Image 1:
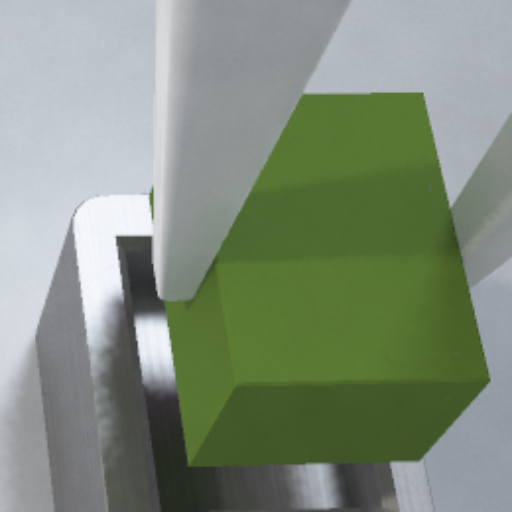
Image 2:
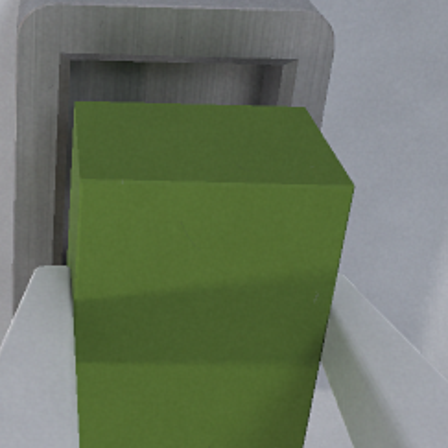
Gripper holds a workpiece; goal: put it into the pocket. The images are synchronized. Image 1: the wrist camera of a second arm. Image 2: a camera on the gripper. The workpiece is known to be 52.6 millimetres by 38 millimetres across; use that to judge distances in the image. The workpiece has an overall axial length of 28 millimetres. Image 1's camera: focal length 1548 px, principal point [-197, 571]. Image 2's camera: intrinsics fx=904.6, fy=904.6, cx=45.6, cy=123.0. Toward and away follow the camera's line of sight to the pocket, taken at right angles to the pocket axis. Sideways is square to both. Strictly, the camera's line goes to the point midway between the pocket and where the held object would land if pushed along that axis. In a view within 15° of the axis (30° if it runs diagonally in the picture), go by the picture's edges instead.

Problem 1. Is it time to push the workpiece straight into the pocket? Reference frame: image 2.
Yes. It's lined up and straight, so push it straight in.
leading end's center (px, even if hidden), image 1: [278, 325]
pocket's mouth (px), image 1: [252, 369]
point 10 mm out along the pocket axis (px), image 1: [269, 340]
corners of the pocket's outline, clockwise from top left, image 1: [127, 244], [334, 240], [386, 502], [163, 507]
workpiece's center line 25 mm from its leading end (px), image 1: [328, 240]
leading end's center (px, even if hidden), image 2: [175, 238]
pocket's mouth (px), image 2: [165, 195]
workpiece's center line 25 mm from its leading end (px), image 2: [196, 327]
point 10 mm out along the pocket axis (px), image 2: [172, 222]
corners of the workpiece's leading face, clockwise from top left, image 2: [76, 102], [301, 108], [261, 356], [65, 352]
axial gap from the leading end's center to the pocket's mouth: 15.0 mm
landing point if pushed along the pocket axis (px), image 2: [165, 196]
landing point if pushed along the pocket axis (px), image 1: [252, 369]
